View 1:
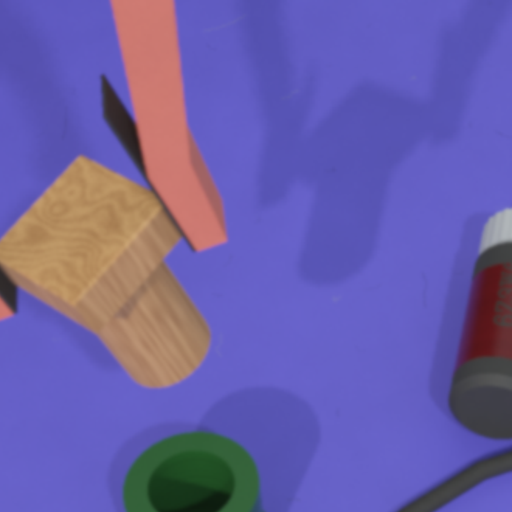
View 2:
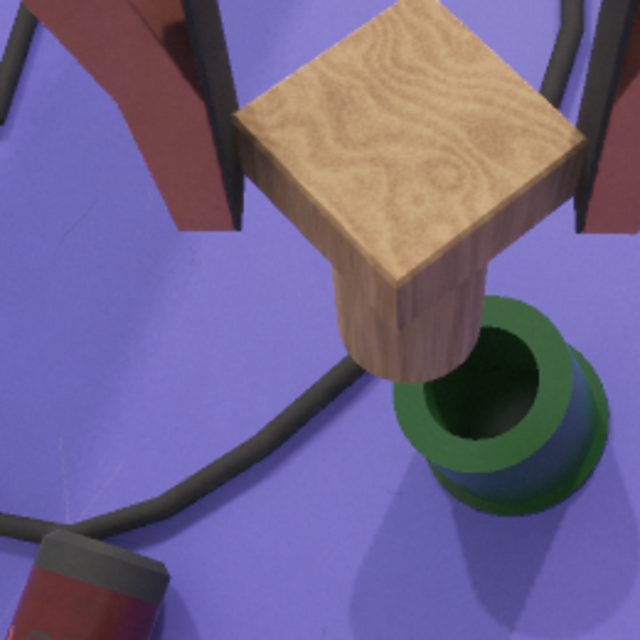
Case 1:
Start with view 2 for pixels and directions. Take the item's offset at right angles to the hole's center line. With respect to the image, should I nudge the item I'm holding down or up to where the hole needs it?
up

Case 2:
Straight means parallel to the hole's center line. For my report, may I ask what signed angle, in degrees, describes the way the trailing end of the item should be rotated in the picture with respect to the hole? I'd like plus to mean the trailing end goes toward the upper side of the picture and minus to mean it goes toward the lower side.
-6°

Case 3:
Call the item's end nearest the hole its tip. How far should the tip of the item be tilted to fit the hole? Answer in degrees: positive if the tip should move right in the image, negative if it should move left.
+18°

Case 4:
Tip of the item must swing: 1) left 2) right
2

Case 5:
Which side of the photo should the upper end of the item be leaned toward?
The left.
